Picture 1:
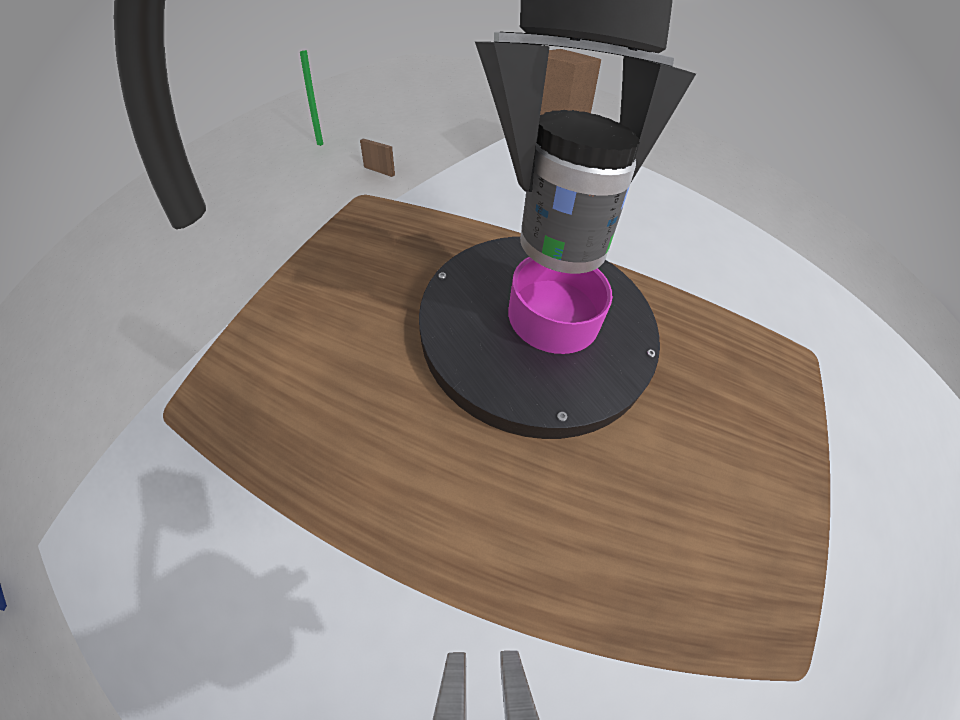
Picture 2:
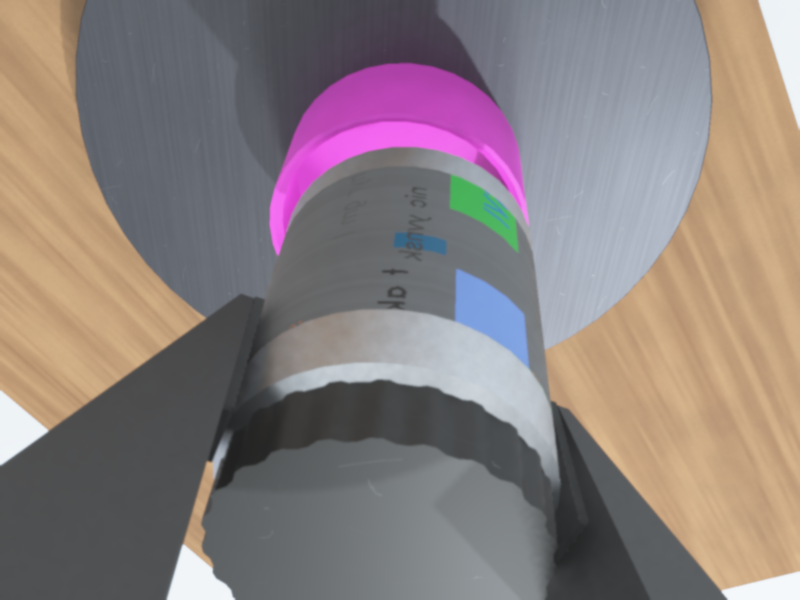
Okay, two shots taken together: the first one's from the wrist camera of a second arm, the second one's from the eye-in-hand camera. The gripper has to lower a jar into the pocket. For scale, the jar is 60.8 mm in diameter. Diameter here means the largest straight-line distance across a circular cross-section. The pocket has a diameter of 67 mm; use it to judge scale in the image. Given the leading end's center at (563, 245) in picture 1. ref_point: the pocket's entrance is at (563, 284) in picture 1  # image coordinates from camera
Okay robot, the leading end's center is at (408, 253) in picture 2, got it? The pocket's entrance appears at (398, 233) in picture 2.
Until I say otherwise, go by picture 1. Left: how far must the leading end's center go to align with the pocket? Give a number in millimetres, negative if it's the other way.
-7.0
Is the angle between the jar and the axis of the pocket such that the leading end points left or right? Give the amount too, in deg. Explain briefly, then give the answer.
Leading end at (563, 245)
50 mm back along its center line: (577, 183)
If it were straight, that would be at (578, 183)
The difference has a component of 0.5 px left
At about 1.65 px/mm, that's 0.5 / 1.65 = 0.3 mm
Its rear end leans asin(0.3 / 50) = 0° that way
=> 0°
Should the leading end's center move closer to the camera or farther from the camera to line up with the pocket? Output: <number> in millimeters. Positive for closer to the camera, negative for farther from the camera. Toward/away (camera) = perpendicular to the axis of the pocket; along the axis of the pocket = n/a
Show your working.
Picture 1: leading end at (563, 245), pocket at (563, 284)
Picture 2: leading end at (408, 253), pocket at (398, 233)
Let g be the gap along the axis, d the offset away from picture 1's camera, and s the offset to the right in picture 1
s ≈ -7.0 mm
In picture 1 it looks 26.4 mm out along the axis: 0.73 g + 0.68 d + 0.01 s = 26.4
In picture 2 it looks 4.6 mm out along the axis: 0.55 g - 0.55 d + 0.63 s = 4.6
Solving: g = 26.7 mm, d = 10.3 mm
=> 10.3
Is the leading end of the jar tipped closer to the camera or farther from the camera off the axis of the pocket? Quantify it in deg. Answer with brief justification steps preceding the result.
If it were straight, the jar would be seen about 53° from end-on
It's seen about 53° from end-on
Its rear end leans 53 - 53 = 0°
=> 0°
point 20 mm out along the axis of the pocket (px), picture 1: (569, 264)
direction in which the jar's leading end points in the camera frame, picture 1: [-0.03, 0.56, 0.83]
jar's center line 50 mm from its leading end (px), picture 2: (394, 394)
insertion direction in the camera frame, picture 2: [0.06, -0.61, 0.79]
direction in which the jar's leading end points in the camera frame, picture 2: [0.07, -0.61, 0.79]
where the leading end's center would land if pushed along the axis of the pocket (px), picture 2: (413, 198)
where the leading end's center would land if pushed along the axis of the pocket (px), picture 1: (556, 273)
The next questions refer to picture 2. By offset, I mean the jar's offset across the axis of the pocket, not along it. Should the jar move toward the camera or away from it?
away
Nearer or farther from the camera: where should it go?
farther
